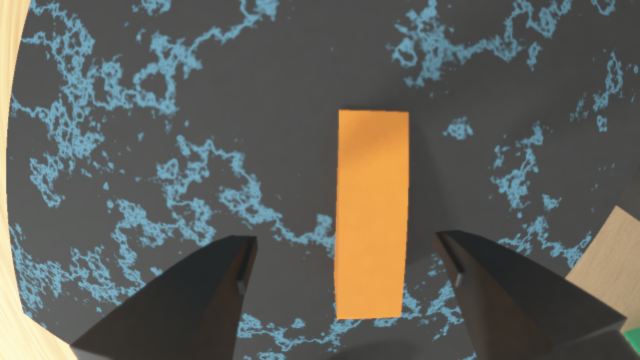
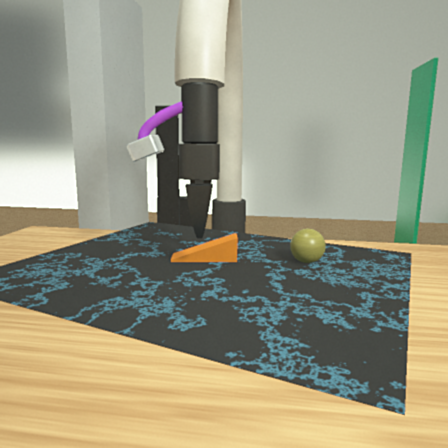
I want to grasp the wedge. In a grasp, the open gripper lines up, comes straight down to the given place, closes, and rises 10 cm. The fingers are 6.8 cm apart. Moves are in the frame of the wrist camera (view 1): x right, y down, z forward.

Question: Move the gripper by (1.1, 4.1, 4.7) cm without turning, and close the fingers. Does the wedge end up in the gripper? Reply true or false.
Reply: true

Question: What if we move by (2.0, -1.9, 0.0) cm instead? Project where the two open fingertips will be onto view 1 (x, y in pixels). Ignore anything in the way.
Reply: (309, 193) and (478, 189)
